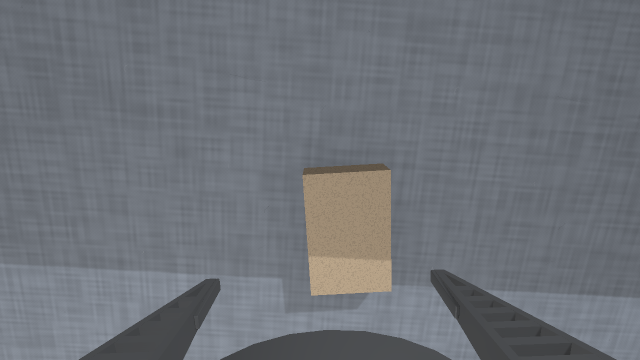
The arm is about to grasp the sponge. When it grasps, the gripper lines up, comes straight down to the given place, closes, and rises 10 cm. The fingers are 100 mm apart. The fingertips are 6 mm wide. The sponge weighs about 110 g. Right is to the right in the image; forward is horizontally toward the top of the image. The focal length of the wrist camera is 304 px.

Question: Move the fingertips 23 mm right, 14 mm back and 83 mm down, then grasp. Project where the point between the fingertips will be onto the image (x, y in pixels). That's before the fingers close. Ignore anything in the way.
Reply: (353, 236)

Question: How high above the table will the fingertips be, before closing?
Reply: 10 mm

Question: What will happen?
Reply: It's held firmly, and lifts cleanly.

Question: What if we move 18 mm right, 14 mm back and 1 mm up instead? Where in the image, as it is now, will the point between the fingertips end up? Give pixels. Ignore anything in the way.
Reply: (362, 307)

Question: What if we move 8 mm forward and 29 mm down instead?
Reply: (324, 238)

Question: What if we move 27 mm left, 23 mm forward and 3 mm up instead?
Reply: (264, 237)

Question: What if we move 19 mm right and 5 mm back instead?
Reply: (364, 289)

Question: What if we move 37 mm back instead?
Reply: (324, 346)

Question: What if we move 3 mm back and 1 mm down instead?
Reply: (325, 285)

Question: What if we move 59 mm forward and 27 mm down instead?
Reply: (324, 149)

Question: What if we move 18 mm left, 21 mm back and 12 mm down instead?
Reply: (290, 302)
